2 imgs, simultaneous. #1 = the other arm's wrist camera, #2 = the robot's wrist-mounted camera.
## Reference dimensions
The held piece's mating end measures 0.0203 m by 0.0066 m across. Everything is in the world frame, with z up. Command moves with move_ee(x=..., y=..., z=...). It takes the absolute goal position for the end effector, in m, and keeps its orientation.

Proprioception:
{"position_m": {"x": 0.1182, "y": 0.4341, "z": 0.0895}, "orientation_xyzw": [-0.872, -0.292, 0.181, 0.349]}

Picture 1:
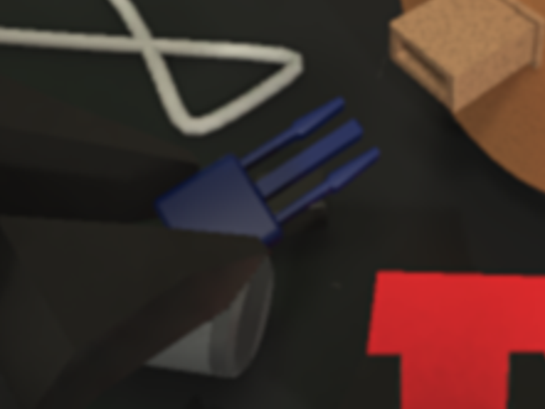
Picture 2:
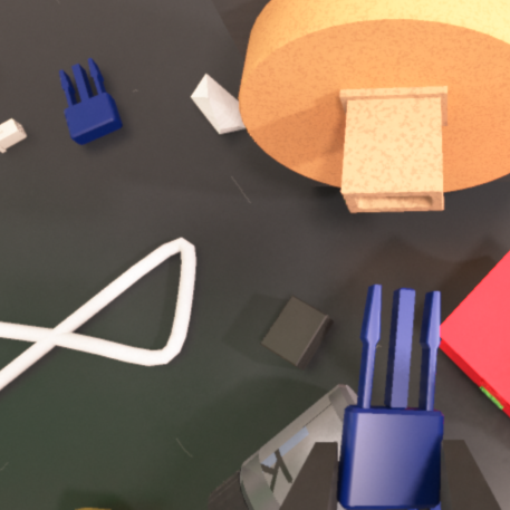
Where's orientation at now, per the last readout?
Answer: [-0.872, -0.292, 0.181, 0.349]
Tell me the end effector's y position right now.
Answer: 0.4341 m
